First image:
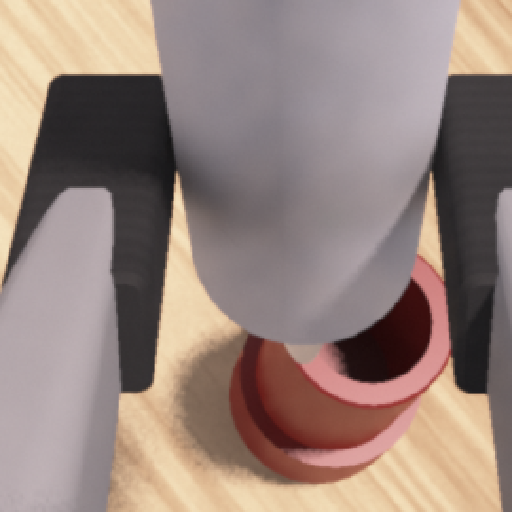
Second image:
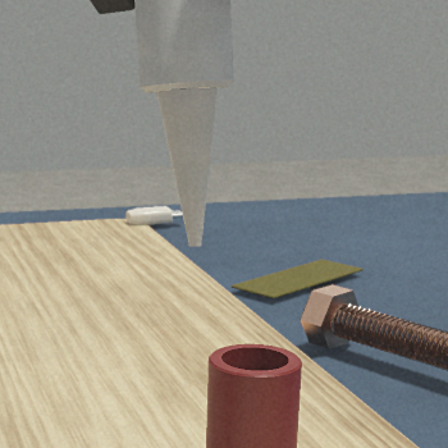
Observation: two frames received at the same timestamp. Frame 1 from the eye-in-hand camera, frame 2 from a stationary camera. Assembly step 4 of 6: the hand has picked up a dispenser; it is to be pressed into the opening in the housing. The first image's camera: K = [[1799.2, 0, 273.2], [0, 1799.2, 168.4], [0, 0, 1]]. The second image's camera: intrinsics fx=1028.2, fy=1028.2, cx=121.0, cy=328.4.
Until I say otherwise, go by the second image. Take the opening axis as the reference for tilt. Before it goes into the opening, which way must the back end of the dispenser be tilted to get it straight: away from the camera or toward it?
The back end must be tilted 8° toward the camera.

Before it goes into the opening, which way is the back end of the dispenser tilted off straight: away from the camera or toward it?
The back end is tilted 8° away from the camera.
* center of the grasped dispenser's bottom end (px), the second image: (195, 245)
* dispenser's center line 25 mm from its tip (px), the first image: (304, 259)
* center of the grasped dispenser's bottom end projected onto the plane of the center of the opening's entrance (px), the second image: (192, 364)
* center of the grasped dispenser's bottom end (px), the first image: (304, 352)
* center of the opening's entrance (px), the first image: (370, 321)
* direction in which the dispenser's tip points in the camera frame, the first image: [0.02, 0.39, 0.92]
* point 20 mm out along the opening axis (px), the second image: (259, 262)

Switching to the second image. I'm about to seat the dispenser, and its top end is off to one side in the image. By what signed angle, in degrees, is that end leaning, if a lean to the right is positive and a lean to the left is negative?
-5°

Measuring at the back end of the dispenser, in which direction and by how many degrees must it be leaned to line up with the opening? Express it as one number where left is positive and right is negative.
-5°

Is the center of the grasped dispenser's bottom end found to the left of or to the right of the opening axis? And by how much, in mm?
12.4 mm left

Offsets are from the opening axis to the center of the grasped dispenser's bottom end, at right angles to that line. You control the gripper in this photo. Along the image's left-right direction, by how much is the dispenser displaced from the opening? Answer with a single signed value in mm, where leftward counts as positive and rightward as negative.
+12.4 mm
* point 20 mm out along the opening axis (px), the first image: (402, 276)
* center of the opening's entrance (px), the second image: (255, 358)
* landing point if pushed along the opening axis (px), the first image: (276, 398)
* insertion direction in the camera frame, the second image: [0.00, 0.95, 0.32]

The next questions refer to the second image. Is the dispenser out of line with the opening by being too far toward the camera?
Yes

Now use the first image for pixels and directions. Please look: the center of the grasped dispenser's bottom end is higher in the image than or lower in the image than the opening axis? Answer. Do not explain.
lower

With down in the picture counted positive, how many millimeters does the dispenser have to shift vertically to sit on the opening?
-8.5 mm
